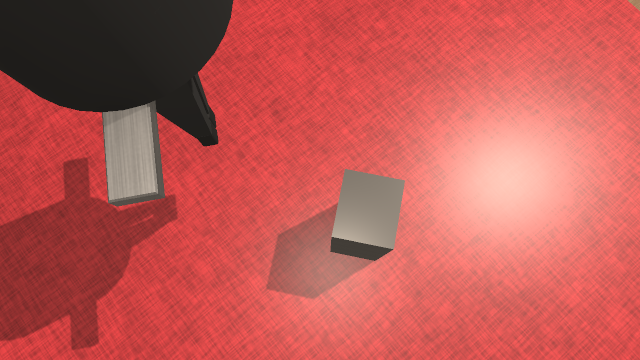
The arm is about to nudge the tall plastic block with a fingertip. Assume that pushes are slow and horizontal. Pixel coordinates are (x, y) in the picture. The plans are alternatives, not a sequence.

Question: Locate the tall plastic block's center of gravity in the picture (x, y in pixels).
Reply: (362, 221)

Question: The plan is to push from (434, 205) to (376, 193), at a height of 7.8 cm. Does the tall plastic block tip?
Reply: Yes

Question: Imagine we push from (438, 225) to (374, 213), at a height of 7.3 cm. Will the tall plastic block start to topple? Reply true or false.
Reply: true
